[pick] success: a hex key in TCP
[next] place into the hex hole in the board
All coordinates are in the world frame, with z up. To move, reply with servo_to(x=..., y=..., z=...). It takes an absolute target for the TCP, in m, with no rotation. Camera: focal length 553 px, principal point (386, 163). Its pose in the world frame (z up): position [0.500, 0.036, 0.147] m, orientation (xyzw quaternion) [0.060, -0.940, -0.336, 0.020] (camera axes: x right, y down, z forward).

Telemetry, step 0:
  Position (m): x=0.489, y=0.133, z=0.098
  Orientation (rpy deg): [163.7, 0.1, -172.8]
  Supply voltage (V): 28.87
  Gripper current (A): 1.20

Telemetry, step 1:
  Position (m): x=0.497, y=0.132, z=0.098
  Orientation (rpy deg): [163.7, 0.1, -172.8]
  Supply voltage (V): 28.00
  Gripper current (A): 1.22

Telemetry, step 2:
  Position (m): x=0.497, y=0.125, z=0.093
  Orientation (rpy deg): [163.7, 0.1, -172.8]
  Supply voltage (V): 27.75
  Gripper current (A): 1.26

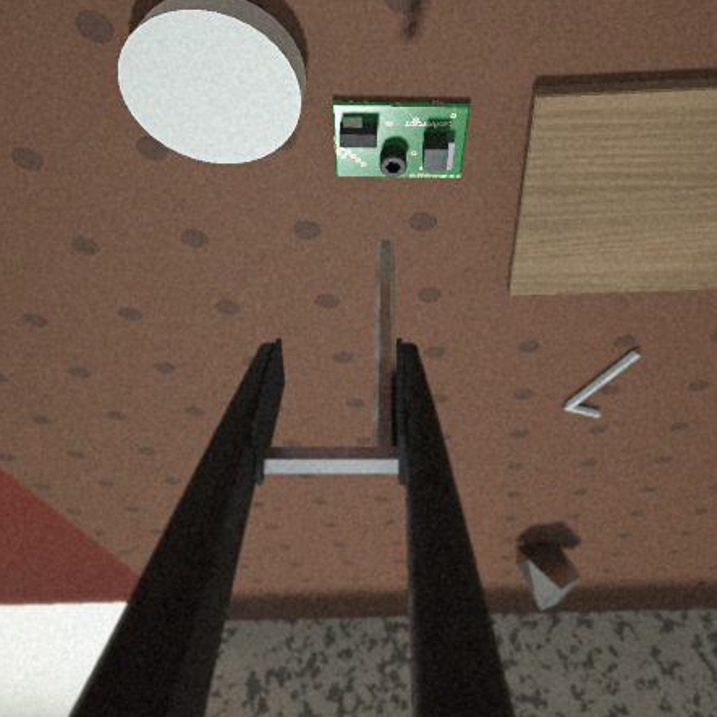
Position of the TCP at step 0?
x=0.489, y=0.133, z=0.098
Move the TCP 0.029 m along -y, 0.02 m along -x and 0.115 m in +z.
servo_to(x=0.477, y=0.096, z=0.208)
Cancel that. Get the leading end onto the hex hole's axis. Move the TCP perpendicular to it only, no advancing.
servo_to(x=0.494, y=0.134, z=0.093)
